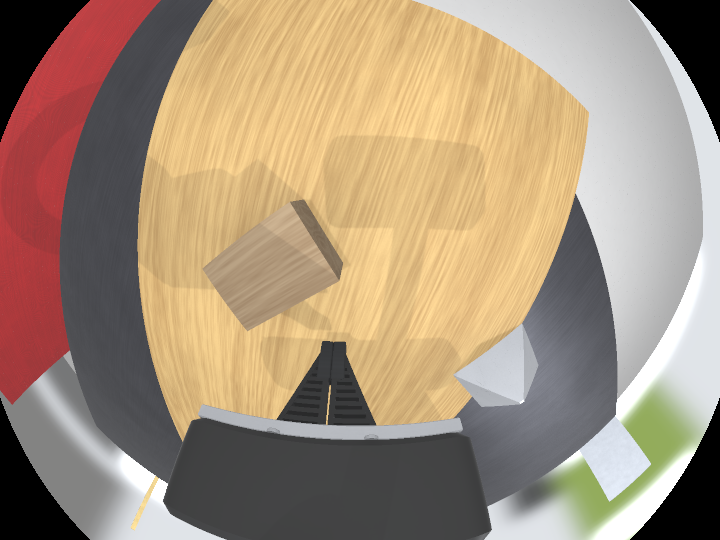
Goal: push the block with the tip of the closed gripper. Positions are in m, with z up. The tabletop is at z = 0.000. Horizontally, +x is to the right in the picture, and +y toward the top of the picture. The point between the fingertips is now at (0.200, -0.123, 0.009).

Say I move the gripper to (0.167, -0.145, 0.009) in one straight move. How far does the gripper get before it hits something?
All the way

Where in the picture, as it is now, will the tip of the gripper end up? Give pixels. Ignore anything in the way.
(282, 372)

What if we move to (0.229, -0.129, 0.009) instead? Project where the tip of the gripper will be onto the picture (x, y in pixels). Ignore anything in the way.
(388, 353)

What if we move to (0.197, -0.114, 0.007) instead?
(328, 329)
